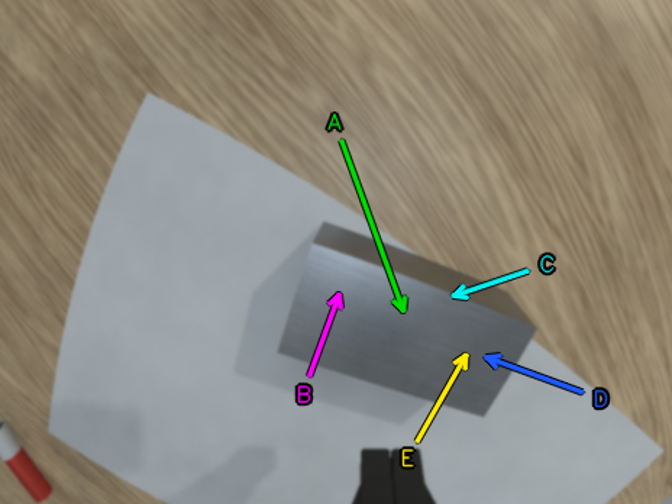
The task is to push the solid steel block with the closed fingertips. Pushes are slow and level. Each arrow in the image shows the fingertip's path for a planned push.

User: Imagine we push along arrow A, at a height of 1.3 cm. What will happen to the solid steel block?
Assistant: It slides, and turns counterclockwise by about 20° (seen from above).
